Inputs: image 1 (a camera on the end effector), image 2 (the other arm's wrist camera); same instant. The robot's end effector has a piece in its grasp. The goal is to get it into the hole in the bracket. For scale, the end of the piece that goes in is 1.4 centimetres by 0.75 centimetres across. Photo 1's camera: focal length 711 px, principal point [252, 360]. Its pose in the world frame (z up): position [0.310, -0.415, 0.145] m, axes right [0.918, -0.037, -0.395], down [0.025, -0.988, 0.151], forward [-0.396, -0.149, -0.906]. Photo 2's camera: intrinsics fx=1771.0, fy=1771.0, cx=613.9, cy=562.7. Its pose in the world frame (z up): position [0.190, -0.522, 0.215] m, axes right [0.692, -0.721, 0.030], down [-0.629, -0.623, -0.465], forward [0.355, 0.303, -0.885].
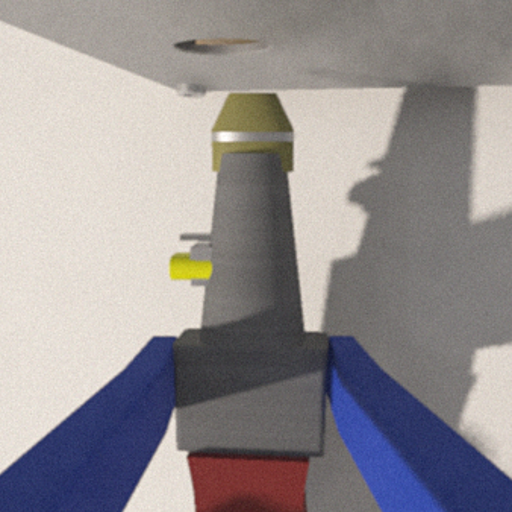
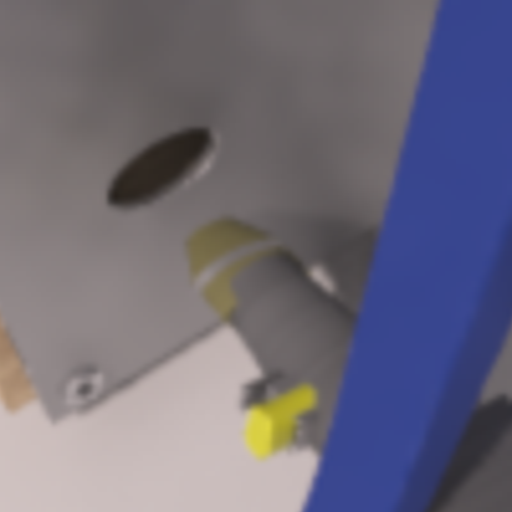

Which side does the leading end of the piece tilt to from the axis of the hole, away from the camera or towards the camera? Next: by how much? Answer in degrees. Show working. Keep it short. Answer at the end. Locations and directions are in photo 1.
If it were straight, the piece would be seen about 80° from end-on
It's seen about 86° from end-on
Its rear end leans 86 - 80 = 6° away from the camera, so its leading end points towards the camera
Answer: 6° towards
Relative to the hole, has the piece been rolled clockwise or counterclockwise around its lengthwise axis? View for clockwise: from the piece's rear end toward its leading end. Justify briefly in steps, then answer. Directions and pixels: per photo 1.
Across its leading end, its midline runs from [229, 93] to [276, 93]
Matched to the hole, that would run from [231, 93] to [274, 92]
So it's rolled about 17° clockwise
Answer: clockwise
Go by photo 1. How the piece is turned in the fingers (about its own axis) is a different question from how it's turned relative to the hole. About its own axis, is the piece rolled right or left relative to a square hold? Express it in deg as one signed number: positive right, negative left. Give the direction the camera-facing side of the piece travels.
-6
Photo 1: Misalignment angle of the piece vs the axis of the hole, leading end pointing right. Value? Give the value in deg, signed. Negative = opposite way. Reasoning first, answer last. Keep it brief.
Leading end at [252, 93]
50 mm back along its center line: [252, 381]
If it were straight, that would be at [236, 387]
The difference has a component of 16.2 px right
At about 5.48 px/mm, that's 16.2 / 5.48 = 3.0 mm
Its rear end leans asin(3.0 / 50) = 3° that way, so its leading end points left
Answer: -3
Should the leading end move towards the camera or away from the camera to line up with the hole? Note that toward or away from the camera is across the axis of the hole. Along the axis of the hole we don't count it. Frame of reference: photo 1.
towards
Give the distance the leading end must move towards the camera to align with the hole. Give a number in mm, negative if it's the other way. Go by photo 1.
7.2
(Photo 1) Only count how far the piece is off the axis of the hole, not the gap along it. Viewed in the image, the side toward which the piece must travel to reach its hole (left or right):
Left
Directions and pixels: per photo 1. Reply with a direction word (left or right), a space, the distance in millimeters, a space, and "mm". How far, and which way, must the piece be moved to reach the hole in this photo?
left 5.3 mm
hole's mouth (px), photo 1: [221, 47]
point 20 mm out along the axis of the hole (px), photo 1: [215, 181]
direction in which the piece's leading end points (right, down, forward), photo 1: [0.00, -0.96, -0.29]
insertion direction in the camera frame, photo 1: [0.06, -0.98, -0.19]
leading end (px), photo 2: [211, 232]
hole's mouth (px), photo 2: [164, 169]
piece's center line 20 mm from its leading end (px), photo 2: [305, 340]
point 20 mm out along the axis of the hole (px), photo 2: [256, 269]
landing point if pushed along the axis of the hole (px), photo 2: [188, 207]
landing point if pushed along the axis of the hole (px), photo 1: [254, 60]
